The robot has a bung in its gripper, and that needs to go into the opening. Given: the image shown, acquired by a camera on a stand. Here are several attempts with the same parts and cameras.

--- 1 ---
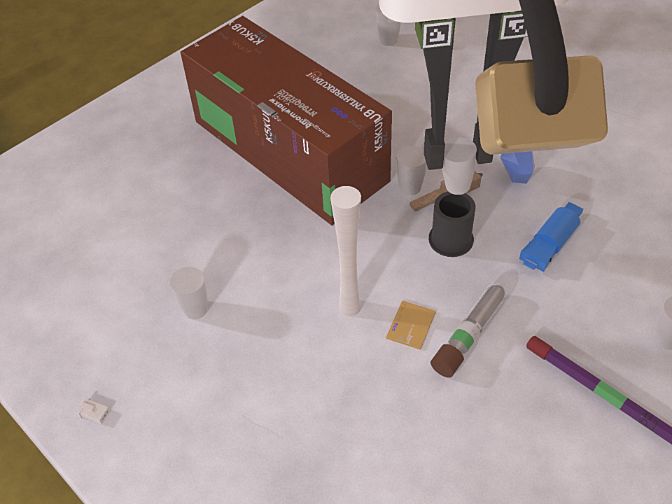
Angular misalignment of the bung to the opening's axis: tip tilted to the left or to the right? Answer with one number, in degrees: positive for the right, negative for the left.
4
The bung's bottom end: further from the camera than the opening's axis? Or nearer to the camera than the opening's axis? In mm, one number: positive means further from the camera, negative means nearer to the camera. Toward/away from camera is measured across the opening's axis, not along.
-1.9
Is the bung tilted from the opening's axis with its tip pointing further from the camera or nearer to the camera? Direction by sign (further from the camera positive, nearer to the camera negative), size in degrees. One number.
1

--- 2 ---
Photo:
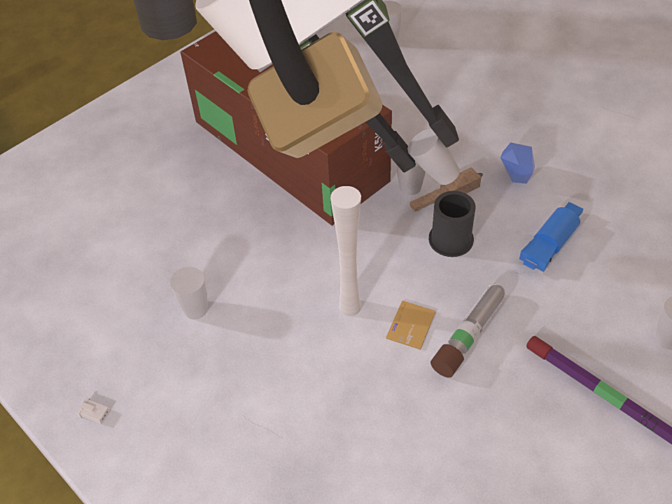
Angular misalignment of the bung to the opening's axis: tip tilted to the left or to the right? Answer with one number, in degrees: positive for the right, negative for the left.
33
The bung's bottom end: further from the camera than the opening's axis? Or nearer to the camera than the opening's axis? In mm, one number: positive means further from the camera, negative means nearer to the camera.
-2.1

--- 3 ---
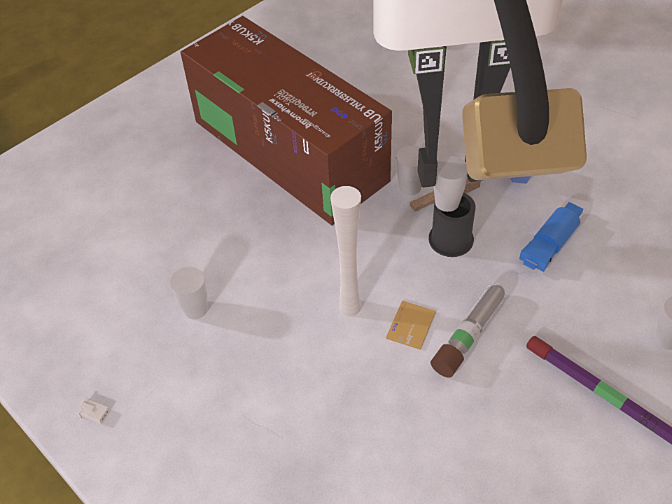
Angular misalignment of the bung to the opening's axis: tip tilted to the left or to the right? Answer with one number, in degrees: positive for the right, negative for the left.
-1
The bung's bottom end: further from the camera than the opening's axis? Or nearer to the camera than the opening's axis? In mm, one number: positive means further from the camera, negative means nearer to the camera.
1.5
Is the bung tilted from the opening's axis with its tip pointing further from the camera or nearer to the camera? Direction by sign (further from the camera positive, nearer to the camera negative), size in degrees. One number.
-2

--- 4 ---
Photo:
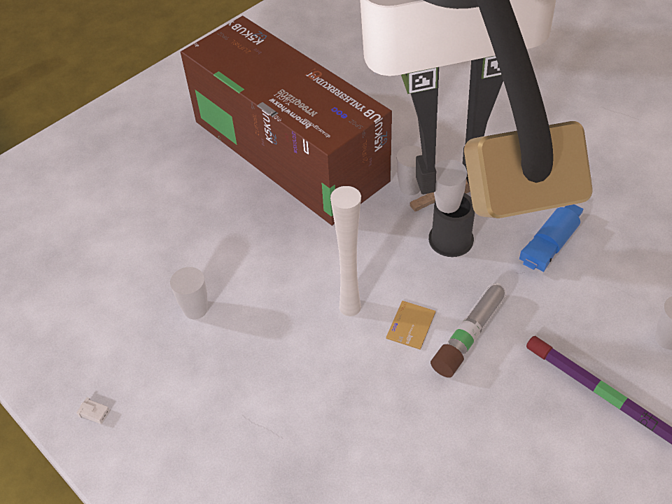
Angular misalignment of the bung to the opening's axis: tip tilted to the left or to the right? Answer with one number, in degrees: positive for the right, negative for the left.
2
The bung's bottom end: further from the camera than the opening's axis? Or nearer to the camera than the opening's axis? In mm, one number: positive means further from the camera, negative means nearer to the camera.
0.7
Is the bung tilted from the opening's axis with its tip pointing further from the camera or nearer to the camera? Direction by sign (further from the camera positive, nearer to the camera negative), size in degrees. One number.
5

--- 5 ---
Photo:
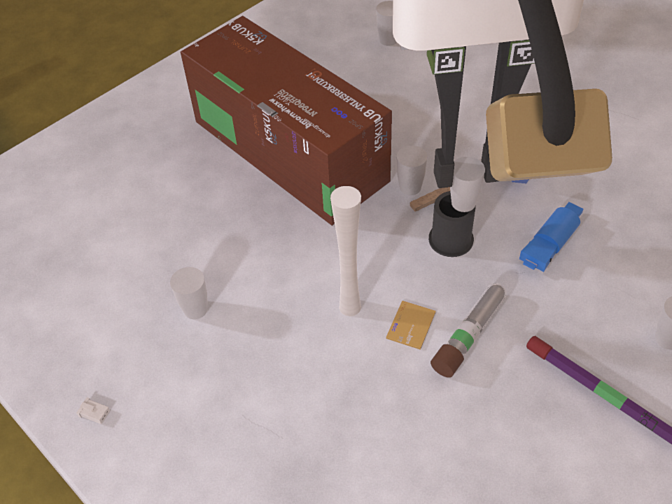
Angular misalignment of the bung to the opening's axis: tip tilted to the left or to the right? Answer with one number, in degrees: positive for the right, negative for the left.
0
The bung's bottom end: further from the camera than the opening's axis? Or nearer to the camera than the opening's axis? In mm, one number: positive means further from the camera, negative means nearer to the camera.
1.7
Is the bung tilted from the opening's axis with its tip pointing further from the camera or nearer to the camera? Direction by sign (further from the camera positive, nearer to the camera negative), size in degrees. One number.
0

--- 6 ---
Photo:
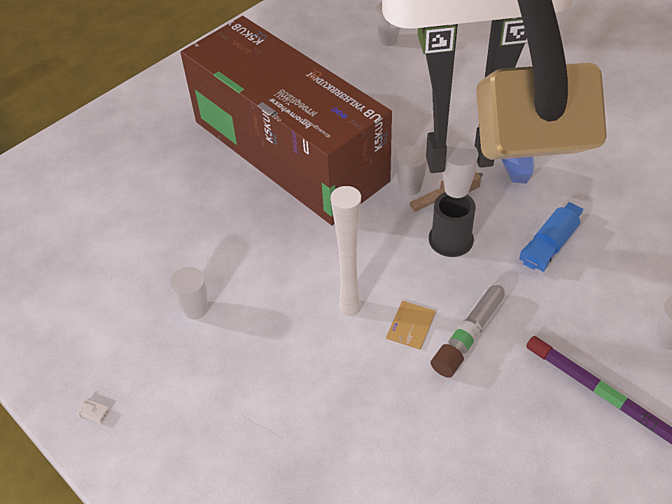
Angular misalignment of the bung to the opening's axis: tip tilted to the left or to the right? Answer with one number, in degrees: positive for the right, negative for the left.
0
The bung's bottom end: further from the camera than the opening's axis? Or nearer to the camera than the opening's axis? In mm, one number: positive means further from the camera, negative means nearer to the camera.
0.0
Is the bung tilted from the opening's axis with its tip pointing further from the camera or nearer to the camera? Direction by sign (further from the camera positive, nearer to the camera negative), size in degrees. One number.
0

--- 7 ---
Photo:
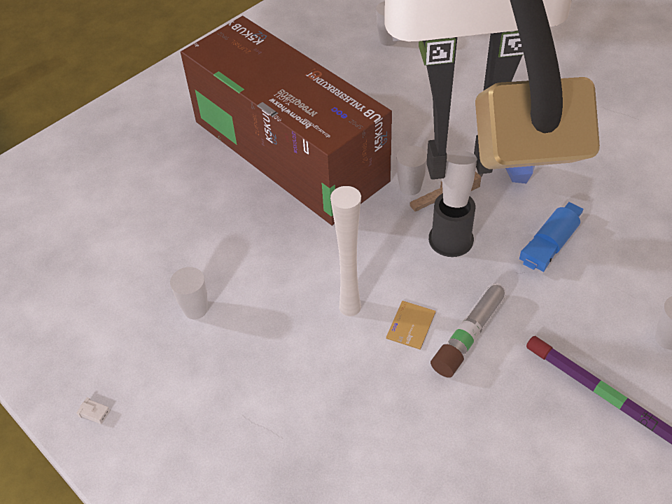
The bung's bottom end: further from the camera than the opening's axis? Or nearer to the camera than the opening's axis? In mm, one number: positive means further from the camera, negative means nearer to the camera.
0.0
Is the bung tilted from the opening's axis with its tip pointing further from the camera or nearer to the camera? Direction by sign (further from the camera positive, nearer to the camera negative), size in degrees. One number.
-20
